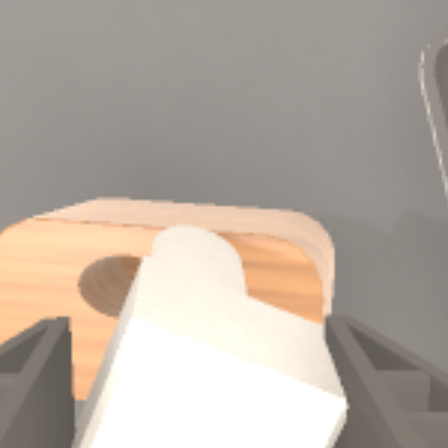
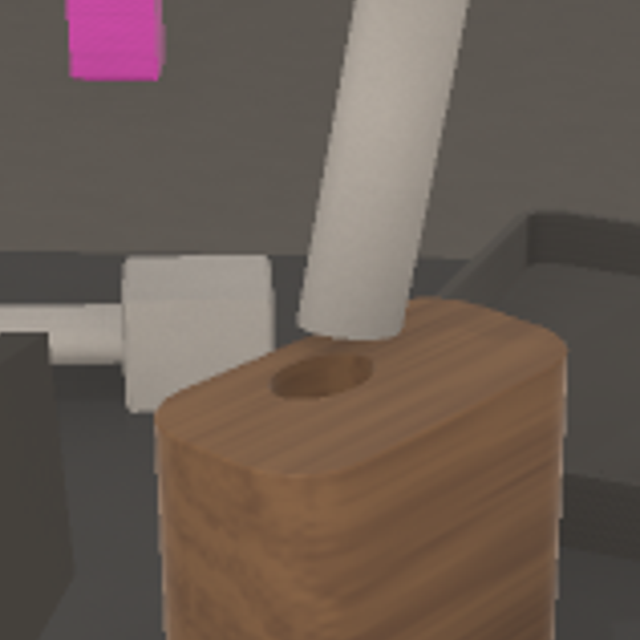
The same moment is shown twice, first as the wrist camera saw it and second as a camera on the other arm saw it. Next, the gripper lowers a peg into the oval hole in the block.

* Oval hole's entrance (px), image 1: (126, 287)
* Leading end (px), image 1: (197, 257)
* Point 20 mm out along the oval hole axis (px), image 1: (100, 304)
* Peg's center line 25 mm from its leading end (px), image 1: (197, 293)
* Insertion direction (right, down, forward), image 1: [0.15, -0.23, 0.96]
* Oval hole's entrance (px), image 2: (322, 376)
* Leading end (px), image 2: (349, 326)
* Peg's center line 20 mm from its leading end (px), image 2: (374, 197)
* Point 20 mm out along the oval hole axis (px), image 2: (321, 243)
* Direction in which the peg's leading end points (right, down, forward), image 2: [-0.24, 0.90, 0.36]
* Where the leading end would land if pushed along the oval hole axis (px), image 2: (349, 336)
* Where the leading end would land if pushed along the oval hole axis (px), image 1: (198, 256)

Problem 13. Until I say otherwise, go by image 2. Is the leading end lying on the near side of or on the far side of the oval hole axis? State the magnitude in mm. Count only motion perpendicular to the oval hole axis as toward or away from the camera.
14 mm to the far side

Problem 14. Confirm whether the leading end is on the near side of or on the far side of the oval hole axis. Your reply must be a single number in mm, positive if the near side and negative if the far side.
-14

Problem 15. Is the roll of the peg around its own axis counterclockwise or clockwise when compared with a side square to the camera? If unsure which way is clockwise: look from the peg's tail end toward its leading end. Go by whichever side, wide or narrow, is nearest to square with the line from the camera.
Counterclockwise

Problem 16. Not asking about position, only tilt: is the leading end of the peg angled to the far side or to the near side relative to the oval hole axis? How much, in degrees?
3° to the near side

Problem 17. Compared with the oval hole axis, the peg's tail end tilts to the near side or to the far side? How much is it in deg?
3° to the far side

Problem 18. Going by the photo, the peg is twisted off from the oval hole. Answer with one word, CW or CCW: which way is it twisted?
CW

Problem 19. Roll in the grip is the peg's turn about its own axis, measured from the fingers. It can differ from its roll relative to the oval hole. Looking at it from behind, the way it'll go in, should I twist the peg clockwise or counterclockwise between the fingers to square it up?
counterclockwise

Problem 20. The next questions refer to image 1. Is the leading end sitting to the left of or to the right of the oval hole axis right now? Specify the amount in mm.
14 mm right

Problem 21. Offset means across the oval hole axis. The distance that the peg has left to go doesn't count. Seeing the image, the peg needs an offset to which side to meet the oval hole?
The left

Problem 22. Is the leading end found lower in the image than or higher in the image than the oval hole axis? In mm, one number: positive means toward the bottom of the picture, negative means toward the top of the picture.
-6

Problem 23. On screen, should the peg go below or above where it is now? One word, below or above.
below
